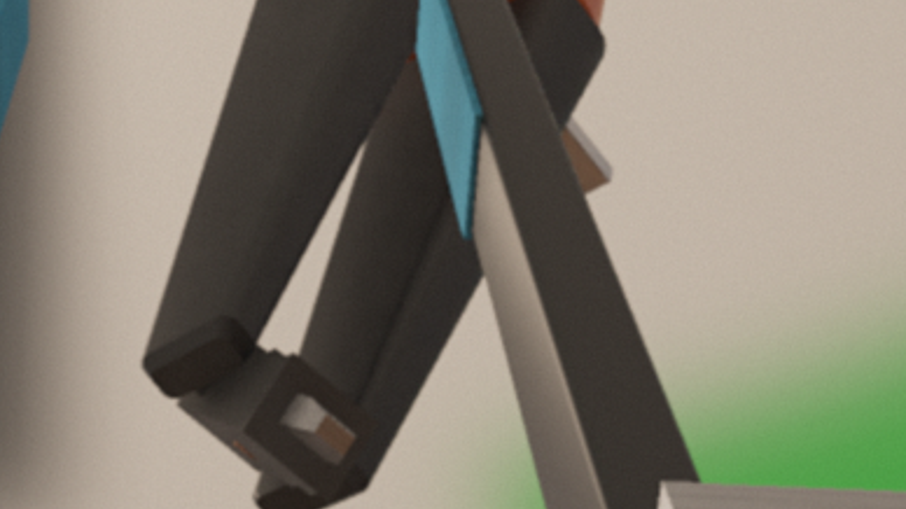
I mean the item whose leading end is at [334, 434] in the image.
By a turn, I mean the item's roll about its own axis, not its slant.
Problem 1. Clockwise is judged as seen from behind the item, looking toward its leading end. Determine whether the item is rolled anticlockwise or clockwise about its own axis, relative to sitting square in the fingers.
clockwise
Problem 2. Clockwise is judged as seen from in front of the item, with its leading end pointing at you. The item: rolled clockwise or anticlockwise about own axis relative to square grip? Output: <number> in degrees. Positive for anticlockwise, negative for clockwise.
10.1
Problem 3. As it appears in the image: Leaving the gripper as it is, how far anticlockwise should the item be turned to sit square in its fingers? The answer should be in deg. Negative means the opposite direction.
-10.1
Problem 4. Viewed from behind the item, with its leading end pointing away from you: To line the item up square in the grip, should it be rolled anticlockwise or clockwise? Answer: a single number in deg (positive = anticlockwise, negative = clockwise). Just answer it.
10.1
